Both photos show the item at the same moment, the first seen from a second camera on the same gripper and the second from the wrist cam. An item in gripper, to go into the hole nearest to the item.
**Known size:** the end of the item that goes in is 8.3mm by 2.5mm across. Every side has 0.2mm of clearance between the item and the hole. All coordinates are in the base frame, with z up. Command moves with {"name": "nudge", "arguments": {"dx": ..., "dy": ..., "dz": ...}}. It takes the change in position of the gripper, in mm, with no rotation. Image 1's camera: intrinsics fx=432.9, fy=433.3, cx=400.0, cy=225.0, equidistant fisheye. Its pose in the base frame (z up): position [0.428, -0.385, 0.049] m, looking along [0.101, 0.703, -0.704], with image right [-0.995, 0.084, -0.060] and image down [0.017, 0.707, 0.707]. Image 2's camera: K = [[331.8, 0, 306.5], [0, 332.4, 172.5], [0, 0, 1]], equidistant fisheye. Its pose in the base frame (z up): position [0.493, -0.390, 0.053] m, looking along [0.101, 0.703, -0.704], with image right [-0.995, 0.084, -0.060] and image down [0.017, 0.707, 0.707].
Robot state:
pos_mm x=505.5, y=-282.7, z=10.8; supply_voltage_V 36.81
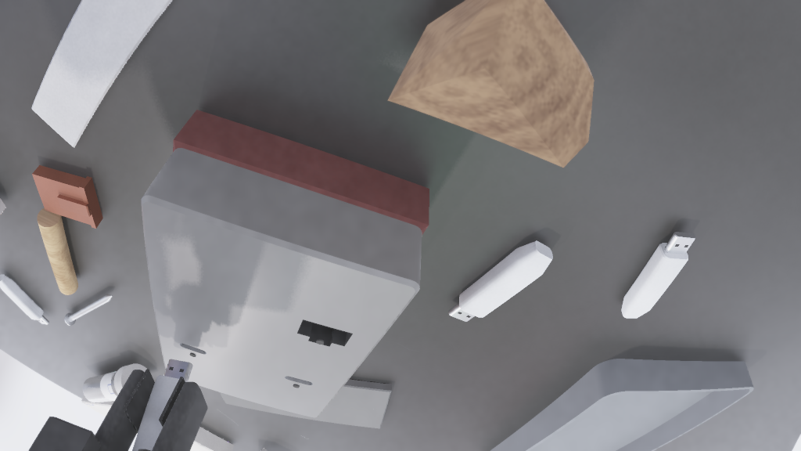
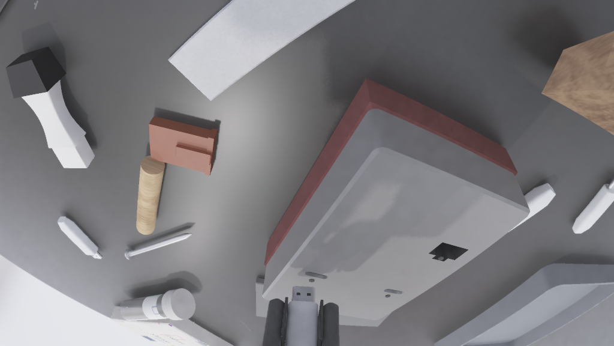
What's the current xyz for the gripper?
x=505.5, y=-282.7, z=10.8

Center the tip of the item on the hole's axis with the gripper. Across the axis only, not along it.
{"name": "nudge", "arguments": {"dx": -4.5, "dy": -2.7, "dz": 0.0}}
